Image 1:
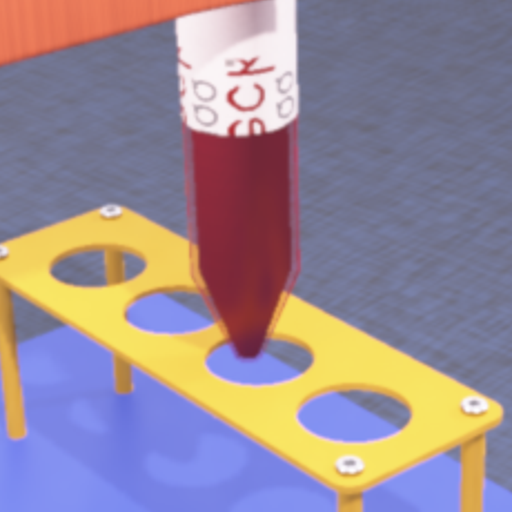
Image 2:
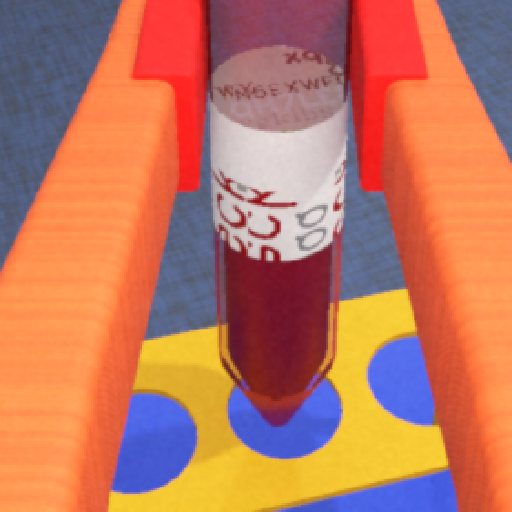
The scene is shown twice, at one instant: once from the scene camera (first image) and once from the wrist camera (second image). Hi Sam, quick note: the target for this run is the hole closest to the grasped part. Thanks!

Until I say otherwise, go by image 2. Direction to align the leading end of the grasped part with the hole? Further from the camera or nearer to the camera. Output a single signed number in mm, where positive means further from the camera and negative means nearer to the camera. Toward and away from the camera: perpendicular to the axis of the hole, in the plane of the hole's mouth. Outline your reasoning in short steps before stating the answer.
Image 2: tip at [277, 414], hole at [284, 406]
Image 1: tip at [248, 356], hole at [259, 357]
Let g be the gap along the axis, d the offset away from image 2's camera, and s the offset to the right in image 2
s ≈ -1.6 mm
In image 2 it looks -1.5 mm out along the axis: 0.6 g + 0.8 d = -1.5
In image 1 it looks 0.4 mm out along the axis: 0.87 g + 0.2 d - 0.45 s = 0.4
Solving: g = 0.1 mm, d = -1.9 mm
Answer: +1.9
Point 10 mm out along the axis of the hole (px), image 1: [258, 318]
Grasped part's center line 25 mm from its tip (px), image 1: [244, 255]
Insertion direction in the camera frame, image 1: [0.05, 0.87, 0.49]
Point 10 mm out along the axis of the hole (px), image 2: [284, 375]
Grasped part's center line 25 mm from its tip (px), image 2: [277, 334]
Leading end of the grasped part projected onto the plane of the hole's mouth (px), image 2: [277, 414]
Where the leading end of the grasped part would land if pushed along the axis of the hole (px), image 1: [248, 356]
